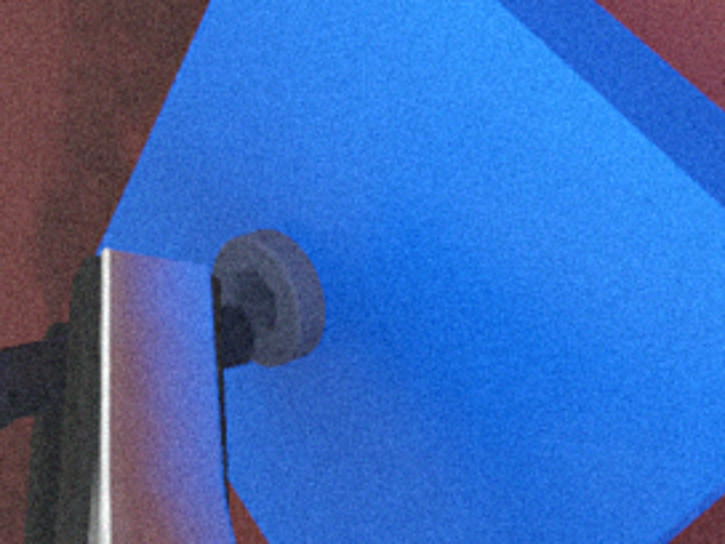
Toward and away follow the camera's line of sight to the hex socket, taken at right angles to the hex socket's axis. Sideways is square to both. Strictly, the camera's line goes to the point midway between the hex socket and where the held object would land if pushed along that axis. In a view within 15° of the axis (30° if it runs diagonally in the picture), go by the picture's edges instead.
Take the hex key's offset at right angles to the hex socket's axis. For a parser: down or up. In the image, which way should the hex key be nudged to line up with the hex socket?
up
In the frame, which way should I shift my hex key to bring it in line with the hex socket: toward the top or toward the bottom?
top
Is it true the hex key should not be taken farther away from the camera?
Yes
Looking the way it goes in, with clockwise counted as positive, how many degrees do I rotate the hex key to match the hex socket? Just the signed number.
-8
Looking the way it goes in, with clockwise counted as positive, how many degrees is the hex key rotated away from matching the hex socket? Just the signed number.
+8
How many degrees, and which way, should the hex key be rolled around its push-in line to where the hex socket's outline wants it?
8° counterclockwise.
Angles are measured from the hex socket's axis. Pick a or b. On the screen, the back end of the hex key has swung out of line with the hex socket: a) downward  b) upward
b
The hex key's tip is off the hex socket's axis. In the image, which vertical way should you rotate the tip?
Up
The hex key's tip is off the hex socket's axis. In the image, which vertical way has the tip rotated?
Down
